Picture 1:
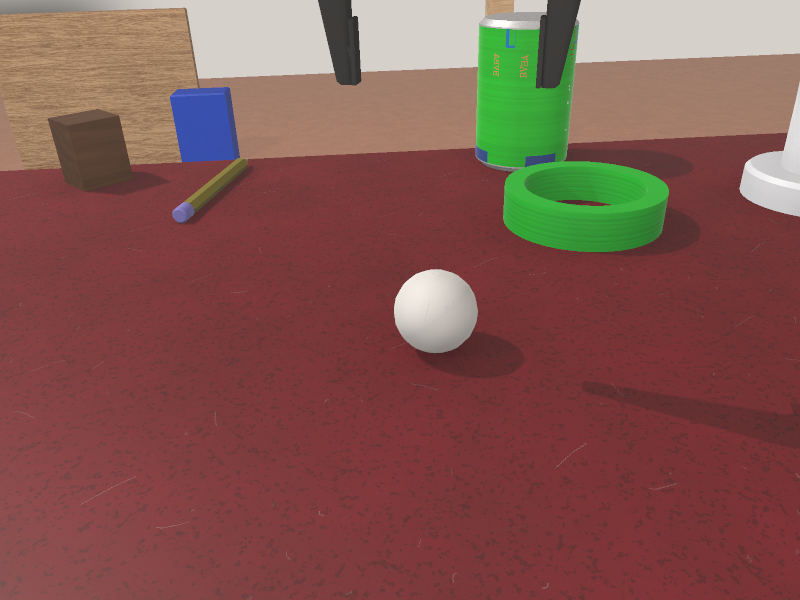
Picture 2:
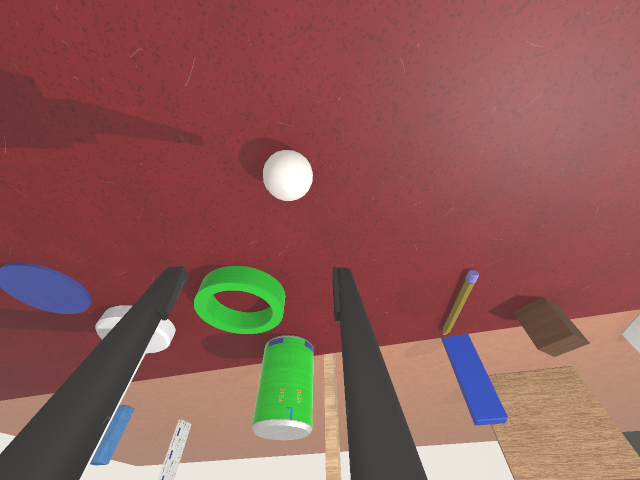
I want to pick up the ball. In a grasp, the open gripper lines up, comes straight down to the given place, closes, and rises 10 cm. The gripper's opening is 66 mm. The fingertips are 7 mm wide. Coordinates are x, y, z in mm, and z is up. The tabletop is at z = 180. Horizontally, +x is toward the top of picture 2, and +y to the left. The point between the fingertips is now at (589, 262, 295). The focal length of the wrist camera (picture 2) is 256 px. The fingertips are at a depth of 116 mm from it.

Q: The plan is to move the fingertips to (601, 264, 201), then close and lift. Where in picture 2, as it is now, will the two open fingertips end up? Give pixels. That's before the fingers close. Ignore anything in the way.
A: (230, 159) and (324, 160)

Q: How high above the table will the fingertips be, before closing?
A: 21 mm

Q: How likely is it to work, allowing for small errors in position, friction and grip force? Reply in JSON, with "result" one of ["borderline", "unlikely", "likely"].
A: {"result": "borderline"}
